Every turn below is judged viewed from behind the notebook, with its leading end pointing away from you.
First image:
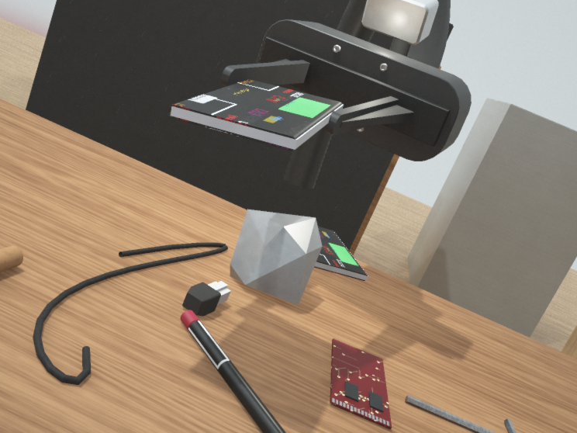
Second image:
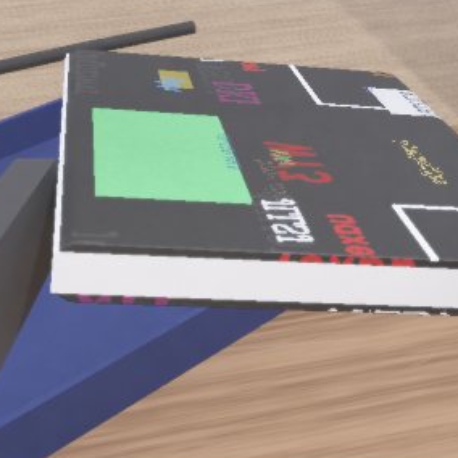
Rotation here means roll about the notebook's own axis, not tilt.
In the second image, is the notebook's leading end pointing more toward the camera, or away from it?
Away
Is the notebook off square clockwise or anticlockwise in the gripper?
Clockwise
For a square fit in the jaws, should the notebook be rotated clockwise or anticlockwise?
Anticlockwise
